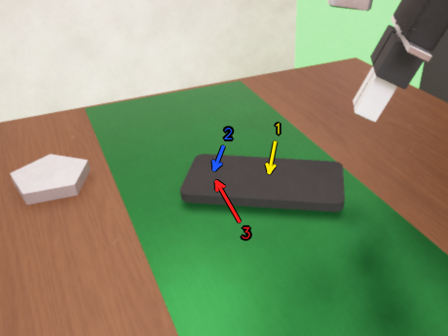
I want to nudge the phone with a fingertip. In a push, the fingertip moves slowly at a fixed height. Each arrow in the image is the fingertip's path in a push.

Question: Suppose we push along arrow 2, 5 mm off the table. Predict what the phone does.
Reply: It slides, and turns counterclockwise by about 20° (seen from above).

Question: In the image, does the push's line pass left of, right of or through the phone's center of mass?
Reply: Left of it

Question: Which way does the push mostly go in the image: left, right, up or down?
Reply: down

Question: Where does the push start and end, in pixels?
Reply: From [223, 146] to [214, 169]
